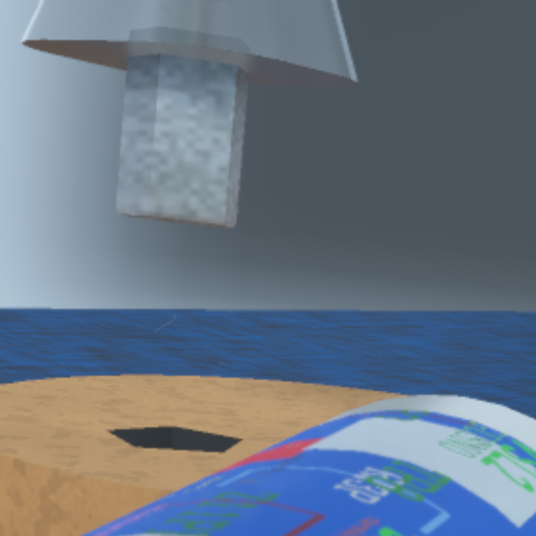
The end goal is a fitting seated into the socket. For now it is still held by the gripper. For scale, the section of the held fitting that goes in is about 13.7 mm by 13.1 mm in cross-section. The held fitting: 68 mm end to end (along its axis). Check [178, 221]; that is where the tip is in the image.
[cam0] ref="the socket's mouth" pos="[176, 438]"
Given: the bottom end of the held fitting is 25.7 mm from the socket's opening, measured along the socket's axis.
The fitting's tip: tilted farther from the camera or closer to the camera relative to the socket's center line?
Closer
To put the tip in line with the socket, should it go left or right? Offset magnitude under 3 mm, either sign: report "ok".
ok
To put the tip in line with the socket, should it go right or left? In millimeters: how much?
Right, 1.3 mm
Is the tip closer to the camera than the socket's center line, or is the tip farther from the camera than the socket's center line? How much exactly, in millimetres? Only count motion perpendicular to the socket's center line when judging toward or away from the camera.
Closer, 1.1 mm
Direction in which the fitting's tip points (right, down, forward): [-0.11, 0.99, 0.10]
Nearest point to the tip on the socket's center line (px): [190, 221]
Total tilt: 7°
